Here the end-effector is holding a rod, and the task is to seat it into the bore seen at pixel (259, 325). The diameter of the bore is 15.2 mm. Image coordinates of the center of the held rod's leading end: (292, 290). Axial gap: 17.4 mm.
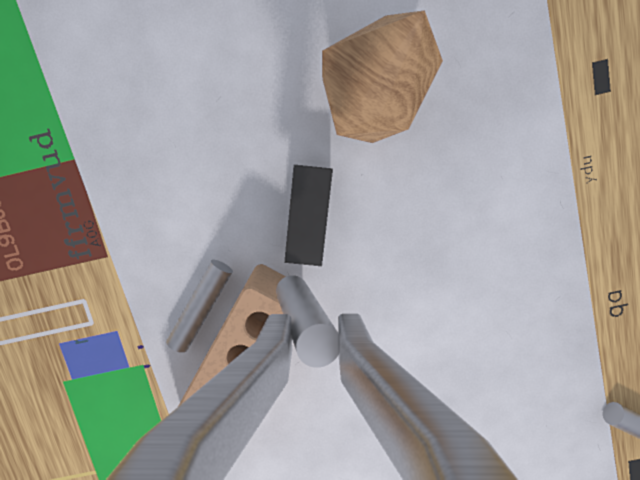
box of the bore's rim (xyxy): [244, 312, 273, 339]
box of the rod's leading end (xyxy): [276, 275, 307, 306]
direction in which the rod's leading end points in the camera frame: [-0.18, -0.18, 0.97]
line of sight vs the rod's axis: 19°
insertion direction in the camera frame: [0.00, -0.18, 0.98]
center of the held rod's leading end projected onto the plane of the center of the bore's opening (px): (293, 280)
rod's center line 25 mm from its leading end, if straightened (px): (289, 309)
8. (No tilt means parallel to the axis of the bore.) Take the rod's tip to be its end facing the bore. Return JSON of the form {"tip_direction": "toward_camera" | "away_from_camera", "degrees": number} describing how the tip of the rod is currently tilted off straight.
{"tip_direction": "away_from_camera", "degrees": 3}
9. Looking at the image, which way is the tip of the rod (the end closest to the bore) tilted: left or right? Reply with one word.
left
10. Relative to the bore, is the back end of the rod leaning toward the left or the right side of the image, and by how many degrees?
Toward the right side, 11 degrees
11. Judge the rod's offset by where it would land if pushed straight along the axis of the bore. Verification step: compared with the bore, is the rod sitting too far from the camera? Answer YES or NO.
NO
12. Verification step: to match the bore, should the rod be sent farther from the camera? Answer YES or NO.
YES
